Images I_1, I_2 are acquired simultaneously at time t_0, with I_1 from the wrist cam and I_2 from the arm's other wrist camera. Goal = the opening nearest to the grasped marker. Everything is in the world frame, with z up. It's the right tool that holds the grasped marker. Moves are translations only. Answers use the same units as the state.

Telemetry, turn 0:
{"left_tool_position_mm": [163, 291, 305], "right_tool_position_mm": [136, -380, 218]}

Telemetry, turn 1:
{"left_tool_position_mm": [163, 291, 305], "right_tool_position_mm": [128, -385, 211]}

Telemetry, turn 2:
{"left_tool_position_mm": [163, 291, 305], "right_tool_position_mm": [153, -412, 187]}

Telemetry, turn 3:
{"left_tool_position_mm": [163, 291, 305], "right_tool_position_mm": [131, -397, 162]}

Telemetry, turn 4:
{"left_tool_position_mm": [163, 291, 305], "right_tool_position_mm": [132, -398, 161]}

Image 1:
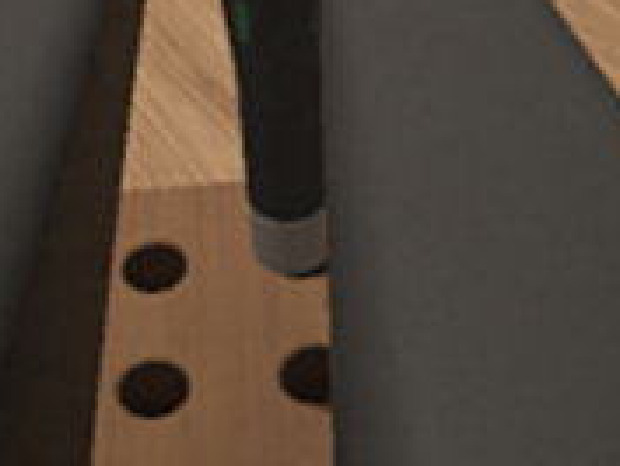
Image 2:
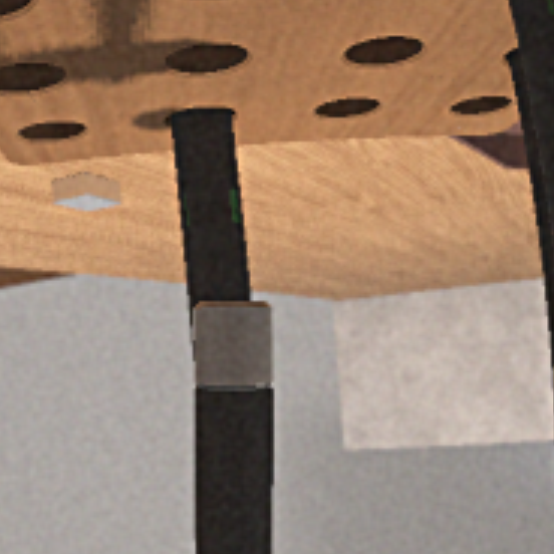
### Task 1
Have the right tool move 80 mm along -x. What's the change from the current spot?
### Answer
[-80, 0, 0]

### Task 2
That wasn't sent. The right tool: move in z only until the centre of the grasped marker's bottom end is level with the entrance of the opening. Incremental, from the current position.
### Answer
[0, 0, -40]
